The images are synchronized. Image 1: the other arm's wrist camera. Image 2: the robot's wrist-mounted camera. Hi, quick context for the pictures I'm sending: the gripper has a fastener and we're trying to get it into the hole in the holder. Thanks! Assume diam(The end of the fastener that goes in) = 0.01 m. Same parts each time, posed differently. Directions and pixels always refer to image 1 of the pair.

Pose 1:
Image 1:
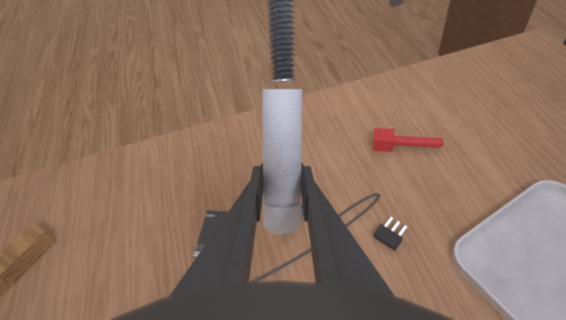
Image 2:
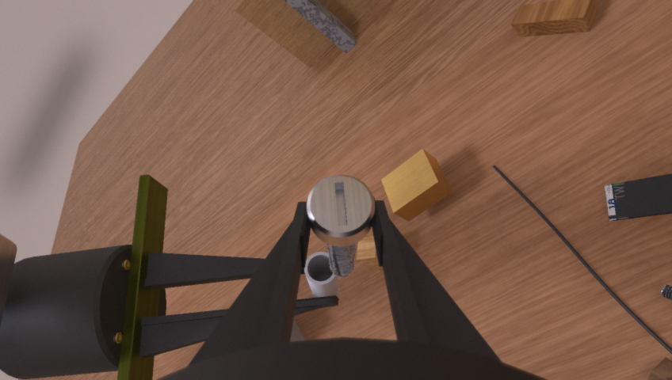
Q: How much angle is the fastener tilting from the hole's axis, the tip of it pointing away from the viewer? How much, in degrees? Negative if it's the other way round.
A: -0.3

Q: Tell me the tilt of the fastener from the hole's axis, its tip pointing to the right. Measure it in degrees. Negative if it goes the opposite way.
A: 2.0

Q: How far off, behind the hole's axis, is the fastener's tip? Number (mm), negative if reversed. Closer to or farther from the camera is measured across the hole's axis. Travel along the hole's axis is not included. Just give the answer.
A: 9

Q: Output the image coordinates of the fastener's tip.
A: [283, 81]

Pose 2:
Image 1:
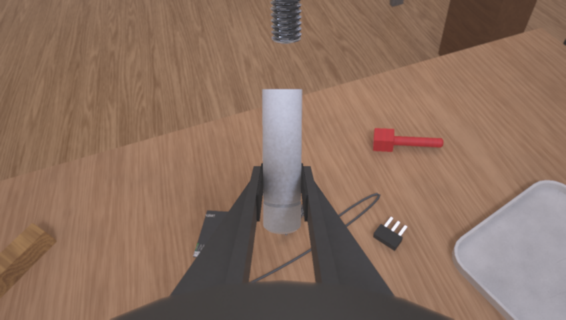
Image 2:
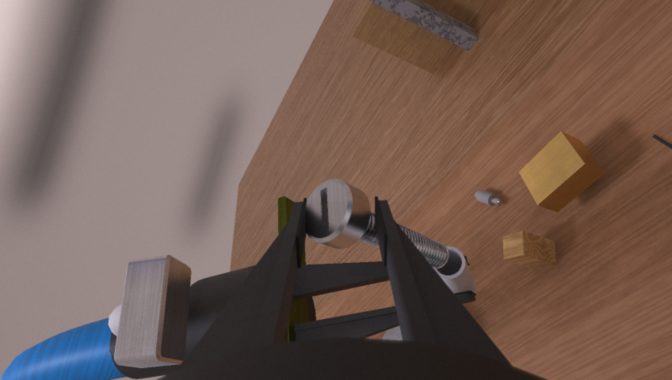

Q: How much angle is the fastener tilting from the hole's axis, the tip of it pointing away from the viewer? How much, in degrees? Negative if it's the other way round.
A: 20.7

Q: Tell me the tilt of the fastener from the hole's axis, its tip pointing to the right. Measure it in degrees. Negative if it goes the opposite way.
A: 1.2

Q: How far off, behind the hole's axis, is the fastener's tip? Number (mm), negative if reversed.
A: -2

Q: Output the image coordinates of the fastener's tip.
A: [286, 40]

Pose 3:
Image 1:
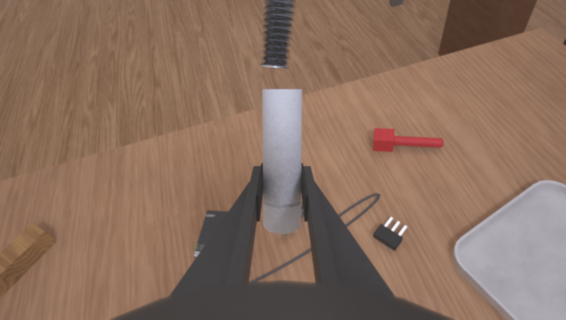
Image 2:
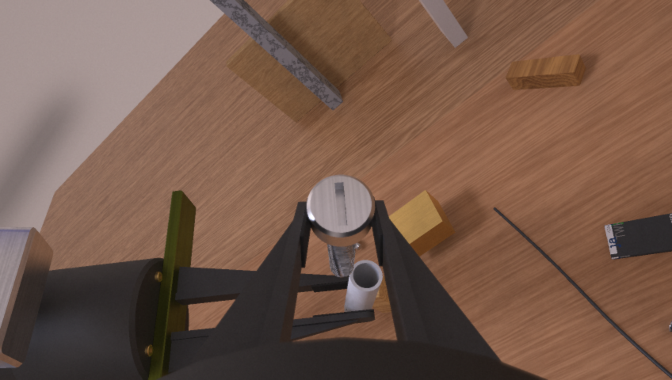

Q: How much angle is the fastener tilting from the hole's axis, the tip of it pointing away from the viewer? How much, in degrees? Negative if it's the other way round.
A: 3.3

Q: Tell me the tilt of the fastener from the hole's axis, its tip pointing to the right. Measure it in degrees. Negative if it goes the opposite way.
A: -5.1

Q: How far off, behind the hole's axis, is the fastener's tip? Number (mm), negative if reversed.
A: -10

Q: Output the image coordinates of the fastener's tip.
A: [274, 68]

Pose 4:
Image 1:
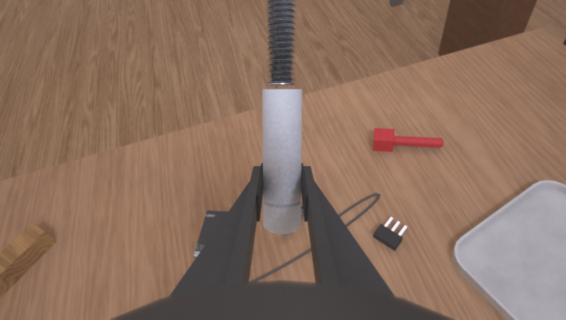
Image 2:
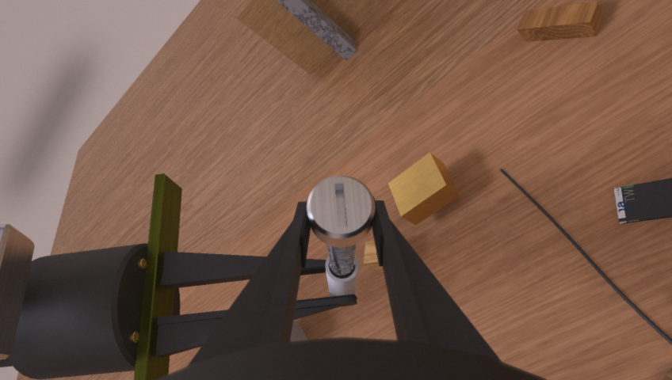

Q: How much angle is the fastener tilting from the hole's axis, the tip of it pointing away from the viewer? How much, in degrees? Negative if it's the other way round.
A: 0.0

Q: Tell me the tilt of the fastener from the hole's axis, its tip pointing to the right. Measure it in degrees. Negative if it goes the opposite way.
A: 0.0

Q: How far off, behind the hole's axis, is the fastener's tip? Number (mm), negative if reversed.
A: 0

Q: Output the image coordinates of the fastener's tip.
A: [281, 85]
